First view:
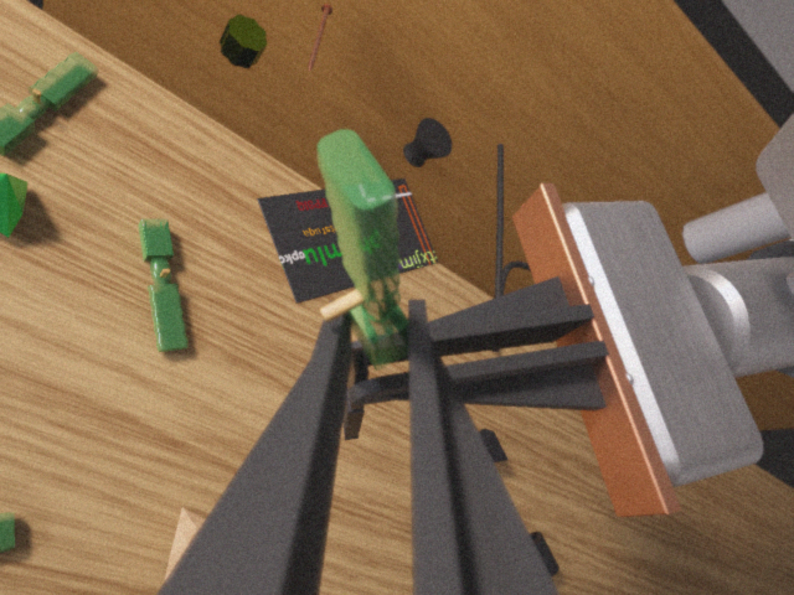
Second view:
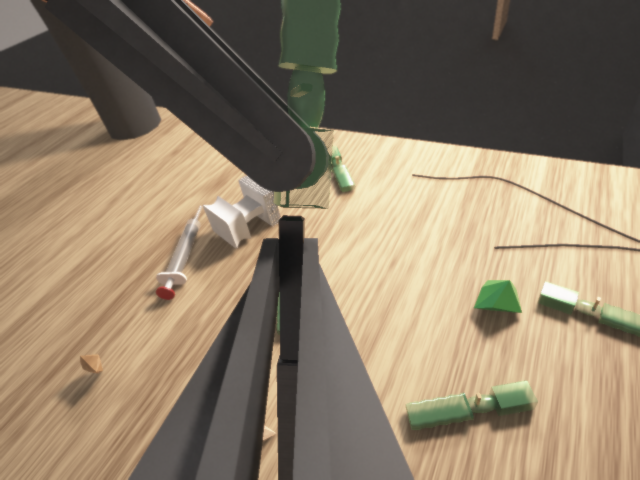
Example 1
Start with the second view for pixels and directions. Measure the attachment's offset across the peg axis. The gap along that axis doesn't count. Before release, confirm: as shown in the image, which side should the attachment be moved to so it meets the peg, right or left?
Left
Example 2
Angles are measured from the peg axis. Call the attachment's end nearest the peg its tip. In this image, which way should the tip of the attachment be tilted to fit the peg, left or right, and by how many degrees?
Right, 3 degrees
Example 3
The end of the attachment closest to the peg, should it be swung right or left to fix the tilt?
It should be swung right.
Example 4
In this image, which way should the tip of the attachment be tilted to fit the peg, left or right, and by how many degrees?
Right, 3 degrees
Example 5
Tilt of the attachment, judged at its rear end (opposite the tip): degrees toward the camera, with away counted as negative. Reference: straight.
-7°
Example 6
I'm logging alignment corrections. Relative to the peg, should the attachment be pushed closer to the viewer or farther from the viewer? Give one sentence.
It should be pushed farther from the viewer.
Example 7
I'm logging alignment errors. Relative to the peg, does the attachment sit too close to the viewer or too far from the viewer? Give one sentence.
It sits too close to the viewer.
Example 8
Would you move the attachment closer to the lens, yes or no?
No
